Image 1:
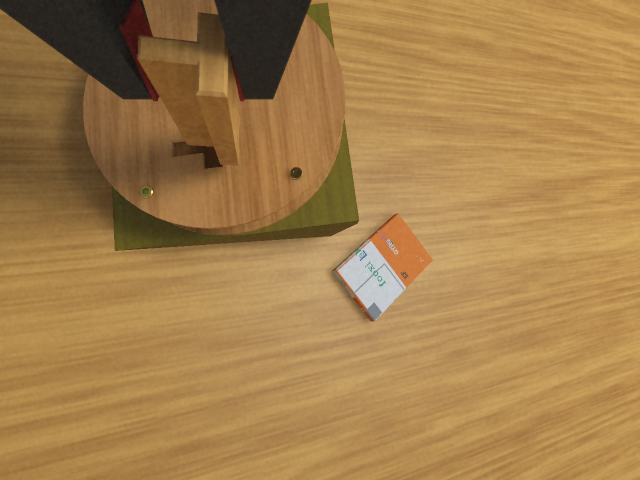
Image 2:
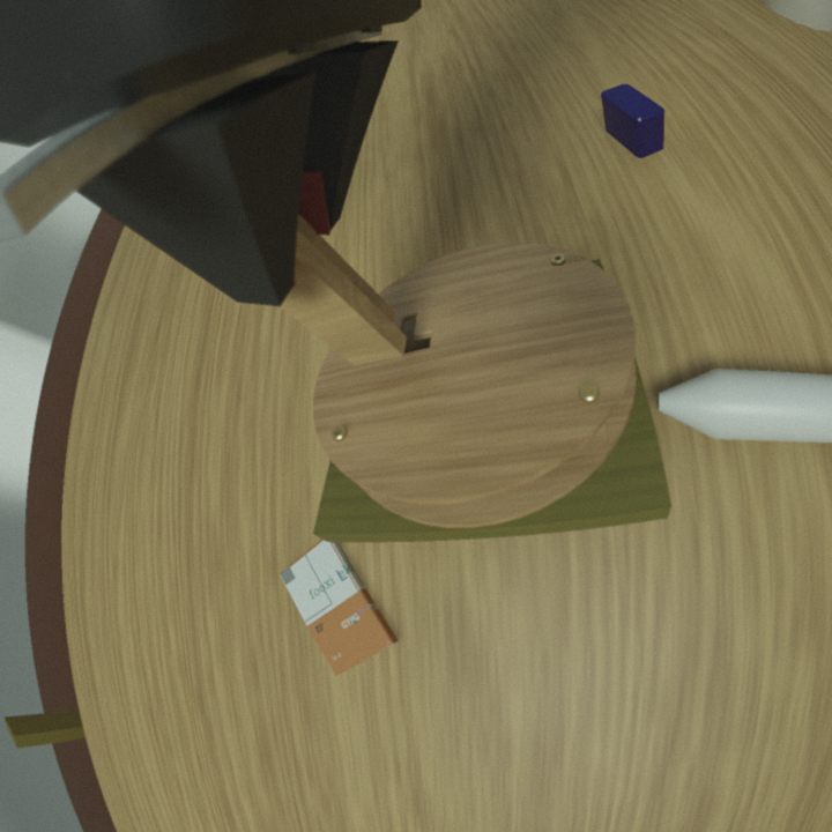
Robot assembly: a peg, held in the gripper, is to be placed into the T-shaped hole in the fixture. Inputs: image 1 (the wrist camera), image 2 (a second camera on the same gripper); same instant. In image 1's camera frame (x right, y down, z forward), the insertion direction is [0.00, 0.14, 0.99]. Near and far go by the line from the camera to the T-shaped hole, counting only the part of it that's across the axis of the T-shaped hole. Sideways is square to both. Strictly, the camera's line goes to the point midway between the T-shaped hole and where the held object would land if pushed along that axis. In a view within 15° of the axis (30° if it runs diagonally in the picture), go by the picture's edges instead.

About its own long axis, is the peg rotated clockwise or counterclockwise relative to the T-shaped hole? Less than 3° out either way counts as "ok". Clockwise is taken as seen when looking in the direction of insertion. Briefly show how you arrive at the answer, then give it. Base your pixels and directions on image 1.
Across its tip, its midline runs from x=190, y=139 to x=237, y=142
Matched to the T-shaped hole, that would run from x=190, y=141 to x=236, y=139
So it's rolled about 7° clockwise
Answer: Clockwise
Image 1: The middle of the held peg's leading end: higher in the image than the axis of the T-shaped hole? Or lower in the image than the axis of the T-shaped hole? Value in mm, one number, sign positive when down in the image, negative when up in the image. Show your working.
Tip at x=214, y=140, T-shaped hole at x=195, y=146
Gap along the axis ≈ 8.9 mm
Pushed straight in, it lands at x=219, y=148
Its miss has a component of 2.6 px down in the image
Scale that way ≈ 2.19 px/mm
Offset = 2.6 / 2.19 = 1.2 mm
Answer: 1.2
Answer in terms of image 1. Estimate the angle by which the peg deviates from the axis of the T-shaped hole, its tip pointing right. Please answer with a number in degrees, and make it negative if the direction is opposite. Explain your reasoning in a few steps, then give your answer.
Tip at x=214, y=140
50 mm back along its center line: x=194, y=82
If it were straight, that would be at x=160, y=65
The difference has a component of 33.0 px right
At about 3.64 px/mm, that's 33.0 / 3.64 = 9.1 mm
Its rear end leans asin(9.1 / 50) = 10° that way, so its tip points left
Answer: -10
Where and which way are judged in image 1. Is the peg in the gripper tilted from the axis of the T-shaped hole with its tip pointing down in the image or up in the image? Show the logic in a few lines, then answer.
Tip at x=214, y=140
50 mm back along its center line: x=194, y=82
If it were straight, that would be at x=160, y=65
The difference has a component of 14.5 px down in the image
At about 3.38 px/mm, that's 14.5 / 3.38 = 4.3 mm
Its rear end leans asin(4.3 / 50) = 5° that way, so its tip points up in the image
Answer: Up
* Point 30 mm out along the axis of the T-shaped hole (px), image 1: x=166, y=112
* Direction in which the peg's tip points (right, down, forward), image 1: [-0.18, 0.05, 0.98]
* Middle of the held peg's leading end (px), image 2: x=384, y=337
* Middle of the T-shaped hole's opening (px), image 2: x=405, y=333
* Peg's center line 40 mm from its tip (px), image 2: x=307, y=265
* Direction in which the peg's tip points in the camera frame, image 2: [0.51, 0.40, 0.76]
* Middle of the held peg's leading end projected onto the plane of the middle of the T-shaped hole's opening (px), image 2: x=395, y=354
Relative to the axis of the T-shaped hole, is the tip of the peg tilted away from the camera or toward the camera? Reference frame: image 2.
Away
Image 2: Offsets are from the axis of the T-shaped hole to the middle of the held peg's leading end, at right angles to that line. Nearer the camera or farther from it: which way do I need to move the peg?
Farther from it.
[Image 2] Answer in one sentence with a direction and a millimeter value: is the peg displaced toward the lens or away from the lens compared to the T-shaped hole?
It is displaced 7.8 mm toward the lens.
